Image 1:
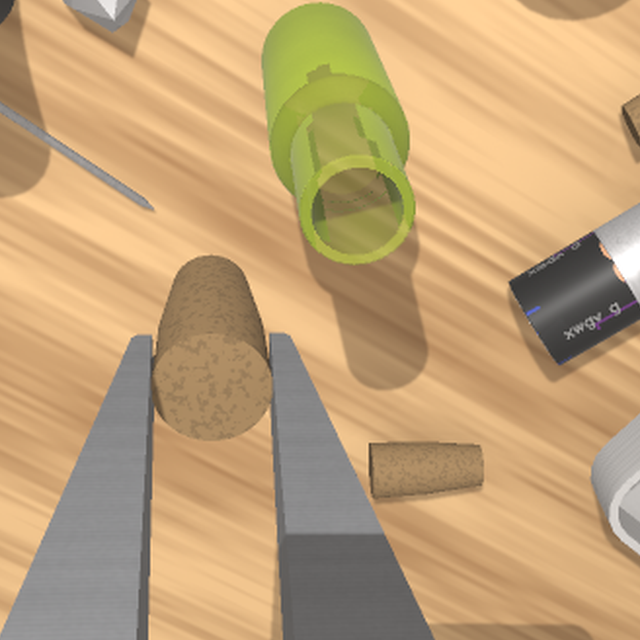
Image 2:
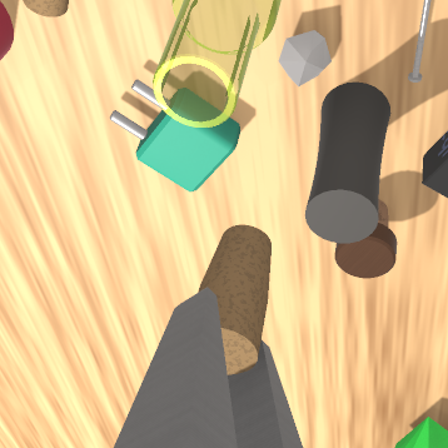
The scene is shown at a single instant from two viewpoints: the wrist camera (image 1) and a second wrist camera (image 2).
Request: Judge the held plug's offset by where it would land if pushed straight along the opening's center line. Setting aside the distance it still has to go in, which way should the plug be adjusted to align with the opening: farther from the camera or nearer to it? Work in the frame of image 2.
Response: Nearer
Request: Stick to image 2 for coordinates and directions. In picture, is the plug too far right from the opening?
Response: Yes
